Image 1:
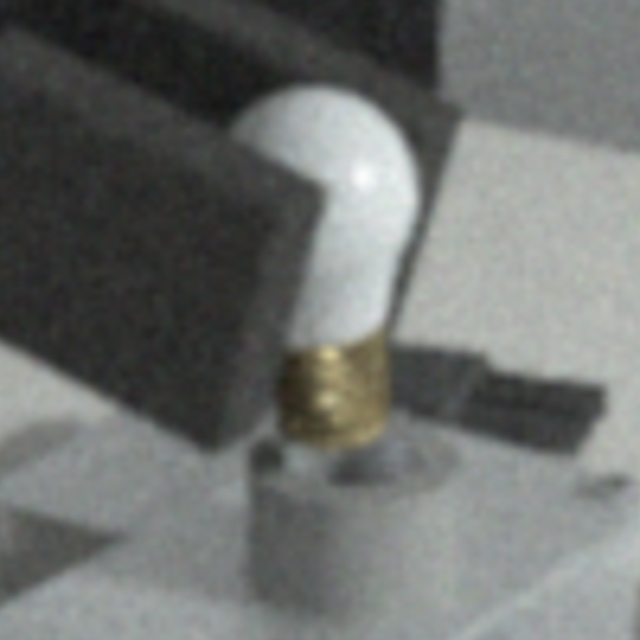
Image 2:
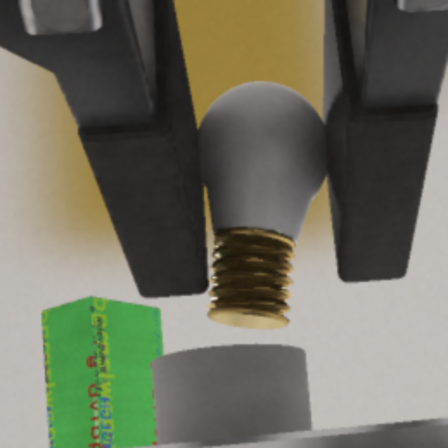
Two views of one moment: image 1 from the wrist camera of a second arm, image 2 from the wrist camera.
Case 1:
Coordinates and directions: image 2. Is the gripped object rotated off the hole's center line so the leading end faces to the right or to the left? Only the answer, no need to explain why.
left

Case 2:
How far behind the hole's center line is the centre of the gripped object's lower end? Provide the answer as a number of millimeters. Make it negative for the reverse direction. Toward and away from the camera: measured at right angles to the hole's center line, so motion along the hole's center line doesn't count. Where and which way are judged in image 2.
-1.2

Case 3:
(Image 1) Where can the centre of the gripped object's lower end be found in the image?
[332, 422]

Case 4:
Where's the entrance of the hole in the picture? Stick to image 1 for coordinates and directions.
[354, 459]

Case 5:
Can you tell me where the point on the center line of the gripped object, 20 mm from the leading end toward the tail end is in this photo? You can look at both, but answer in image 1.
[316, 239]

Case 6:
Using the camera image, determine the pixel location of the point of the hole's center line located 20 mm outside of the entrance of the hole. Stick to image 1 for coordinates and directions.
[359, 267]

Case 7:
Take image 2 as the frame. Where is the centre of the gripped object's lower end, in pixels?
[247, 321]

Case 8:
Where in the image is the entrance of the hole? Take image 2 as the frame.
[229, 358]

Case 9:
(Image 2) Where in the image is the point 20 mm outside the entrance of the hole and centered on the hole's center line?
[218, 220]

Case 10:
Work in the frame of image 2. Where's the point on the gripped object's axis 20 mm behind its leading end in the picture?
[260, 183]

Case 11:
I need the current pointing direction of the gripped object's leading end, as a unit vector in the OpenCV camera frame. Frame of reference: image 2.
[-0.08, 0.99, -0.08]

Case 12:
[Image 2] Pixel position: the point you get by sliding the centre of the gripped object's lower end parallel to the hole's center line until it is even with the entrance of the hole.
[250, 355]

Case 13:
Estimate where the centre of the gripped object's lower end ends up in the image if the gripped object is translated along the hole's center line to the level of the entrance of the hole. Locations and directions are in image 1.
[331, 467]

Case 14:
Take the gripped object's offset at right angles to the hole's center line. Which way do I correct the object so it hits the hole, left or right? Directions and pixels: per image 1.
right
